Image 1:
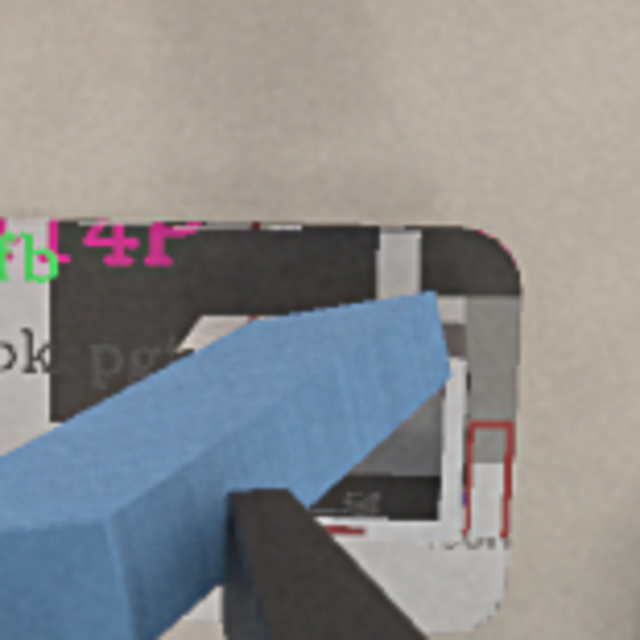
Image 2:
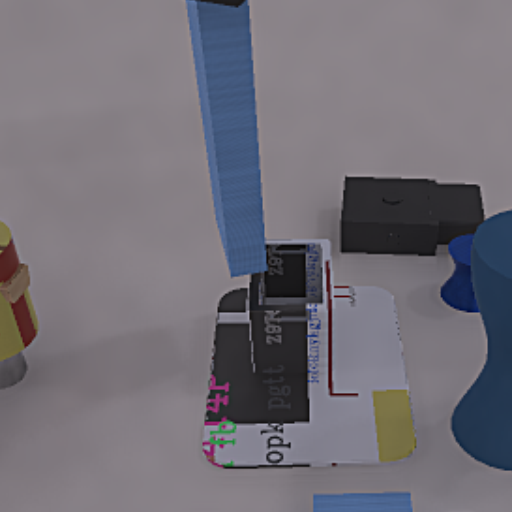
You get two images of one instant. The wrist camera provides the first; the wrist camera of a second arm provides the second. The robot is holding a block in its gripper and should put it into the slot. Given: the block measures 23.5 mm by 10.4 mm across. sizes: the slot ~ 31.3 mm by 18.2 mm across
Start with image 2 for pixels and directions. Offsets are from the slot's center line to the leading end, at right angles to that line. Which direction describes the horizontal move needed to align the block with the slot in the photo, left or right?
Right
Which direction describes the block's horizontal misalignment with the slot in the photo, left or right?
Left
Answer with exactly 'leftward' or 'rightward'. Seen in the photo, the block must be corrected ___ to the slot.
rightward
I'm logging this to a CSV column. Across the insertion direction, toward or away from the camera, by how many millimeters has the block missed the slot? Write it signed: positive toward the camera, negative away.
-5
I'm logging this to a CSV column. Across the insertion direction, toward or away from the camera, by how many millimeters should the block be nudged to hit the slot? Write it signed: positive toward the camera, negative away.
5
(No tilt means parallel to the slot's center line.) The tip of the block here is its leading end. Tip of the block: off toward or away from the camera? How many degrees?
Away, 14°
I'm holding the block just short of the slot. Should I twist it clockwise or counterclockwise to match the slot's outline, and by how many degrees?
Clockwise, 13 degrees.
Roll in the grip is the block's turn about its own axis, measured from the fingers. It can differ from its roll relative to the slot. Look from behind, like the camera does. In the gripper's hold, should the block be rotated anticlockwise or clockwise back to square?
It should be rotated clockwise by 14 degrees.
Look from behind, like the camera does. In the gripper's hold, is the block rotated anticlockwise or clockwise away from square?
It's rotated anticlockwise by 14 degrees.
